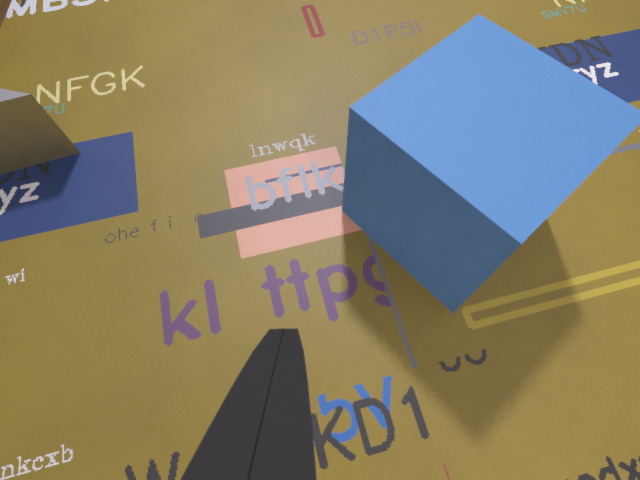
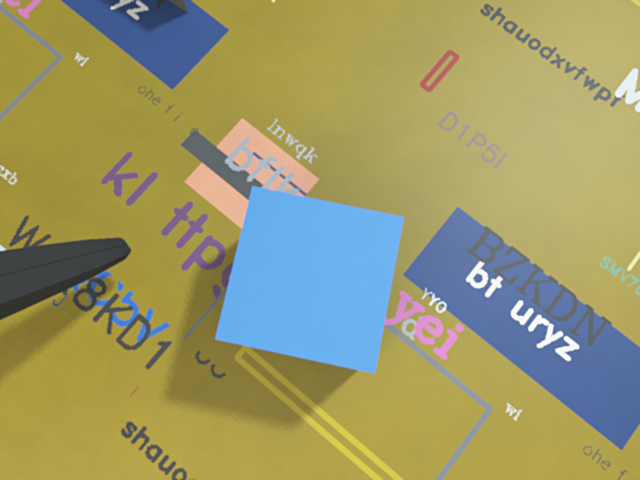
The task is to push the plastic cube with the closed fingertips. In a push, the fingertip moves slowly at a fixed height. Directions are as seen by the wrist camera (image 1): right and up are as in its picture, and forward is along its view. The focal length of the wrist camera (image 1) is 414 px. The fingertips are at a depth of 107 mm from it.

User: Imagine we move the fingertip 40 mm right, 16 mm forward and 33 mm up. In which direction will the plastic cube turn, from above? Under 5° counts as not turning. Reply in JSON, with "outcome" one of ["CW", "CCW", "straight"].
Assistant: {"outcome": "straight"}

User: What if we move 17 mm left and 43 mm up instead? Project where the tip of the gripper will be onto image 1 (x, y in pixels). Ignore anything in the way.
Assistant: [217, 169]

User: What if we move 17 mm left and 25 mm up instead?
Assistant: [219, 237]
